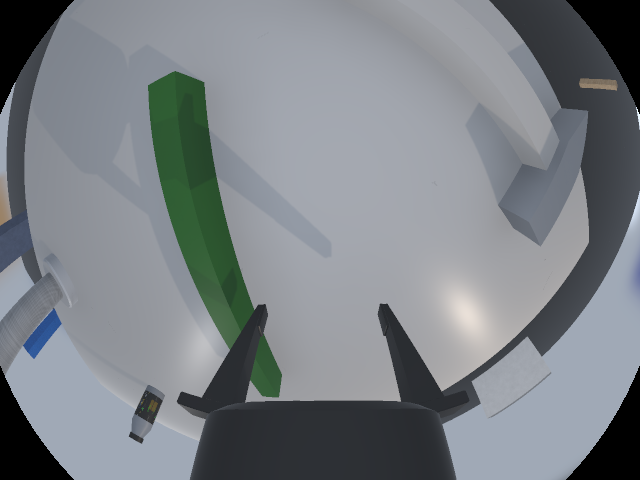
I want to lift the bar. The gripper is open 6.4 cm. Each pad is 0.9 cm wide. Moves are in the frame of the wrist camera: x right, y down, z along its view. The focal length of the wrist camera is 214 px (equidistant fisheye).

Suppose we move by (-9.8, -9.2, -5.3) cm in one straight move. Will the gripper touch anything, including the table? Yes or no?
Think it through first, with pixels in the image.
Path of the gripper's tip: (322, 310) to (122, 132)
Height above the table: 2.1 cm to 2.9 cm
After 2.4 cm, a finger hits the bar at (225, 297).
Answer: Yes
